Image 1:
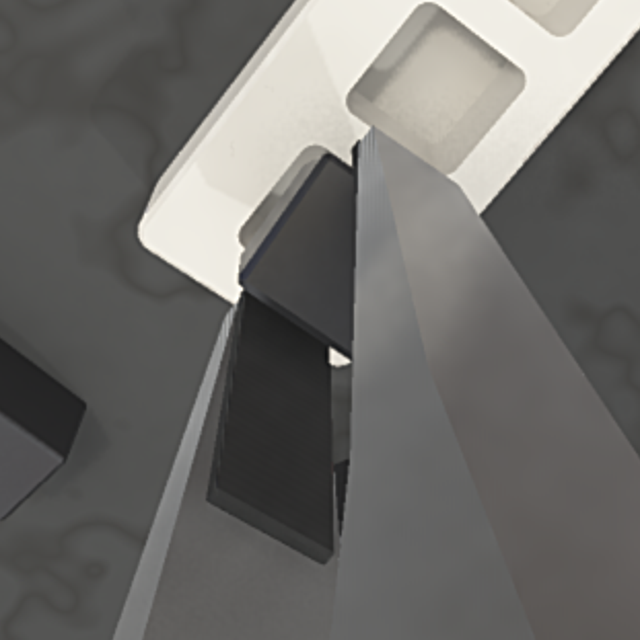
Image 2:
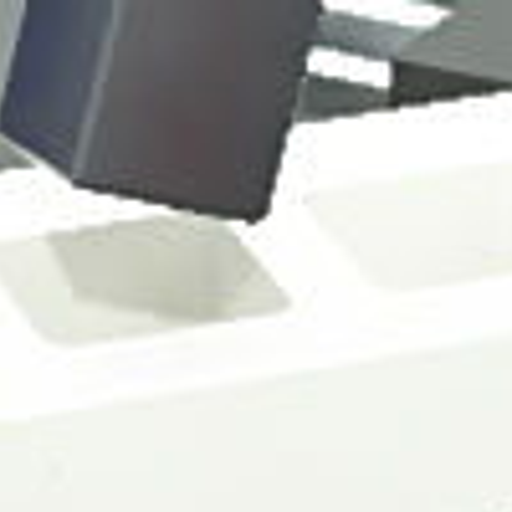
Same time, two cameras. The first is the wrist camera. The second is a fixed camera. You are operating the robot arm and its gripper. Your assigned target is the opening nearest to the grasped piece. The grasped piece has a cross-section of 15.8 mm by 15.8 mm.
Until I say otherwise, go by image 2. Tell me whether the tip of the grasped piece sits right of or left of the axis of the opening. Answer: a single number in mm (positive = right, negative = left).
-0.2

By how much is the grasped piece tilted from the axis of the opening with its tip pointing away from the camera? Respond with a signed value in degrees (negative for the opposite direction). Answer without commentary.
-16

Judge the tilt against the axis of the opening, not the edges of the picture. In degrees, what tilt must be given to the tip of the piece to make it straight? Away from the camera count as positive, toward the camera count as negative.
+16°

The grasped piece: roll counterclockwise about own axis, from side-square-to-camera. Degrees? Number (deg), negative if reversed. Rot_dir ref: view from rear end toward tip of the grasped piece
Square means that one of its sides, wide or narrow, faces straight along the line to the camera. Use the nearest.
+24

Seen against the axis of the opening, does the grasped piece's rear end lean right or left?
right

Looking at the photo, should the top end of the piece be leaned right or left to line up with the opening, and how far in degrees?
Left, 16°
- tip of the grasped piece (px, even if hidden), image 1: (320, 243)
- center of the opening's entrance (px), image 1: (325, 226)
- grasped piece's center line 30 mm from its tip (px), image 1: (341, 256)
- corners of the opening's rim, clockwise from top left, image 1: (311, 138), (419, 214), (338, 310), (231, 239)
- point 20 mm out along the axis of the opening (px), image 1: (326, 292)
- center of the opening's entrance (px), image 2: (133, 276)
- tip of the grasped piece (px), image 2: (128, 184)
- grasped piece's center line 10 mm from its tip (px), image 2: (163, 46)
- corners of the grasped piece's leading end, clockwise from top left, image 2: (2, 142), (180, 178), (255, 226), (74, 190)
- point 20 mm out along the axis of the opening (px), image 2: (128, 12)
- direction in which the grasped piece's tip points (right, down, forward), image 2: [-0.26, 0.92, 0.31]
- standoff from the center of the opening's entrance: 6.8 mm
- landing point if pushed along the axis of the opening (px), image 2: (130, 271)
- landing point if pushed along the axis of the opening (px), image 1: (320, 223)

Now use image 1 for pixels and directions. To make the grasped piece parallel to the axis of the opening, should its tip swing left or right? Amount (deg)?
right, 4 degrees

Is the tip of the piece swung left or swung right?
It's swung left.
